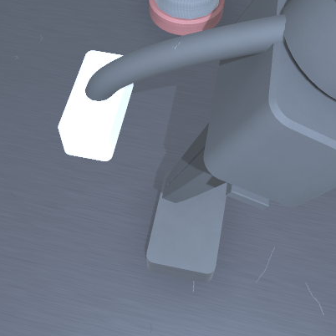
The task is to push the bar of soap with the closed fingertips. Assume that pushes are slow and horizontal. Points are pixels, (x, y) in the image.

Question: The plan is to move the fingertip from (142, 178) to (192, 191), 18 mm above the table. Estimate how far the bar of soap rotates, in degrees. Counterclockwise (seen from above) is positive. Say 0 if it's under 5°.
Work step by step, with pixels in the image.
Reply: In the image, it goes mostly right.
The center of mass is at (187, 224).
The push's line passes above the center of mass.
Pushing right, above the center of mass, turns it clockwise.
Answer: -30
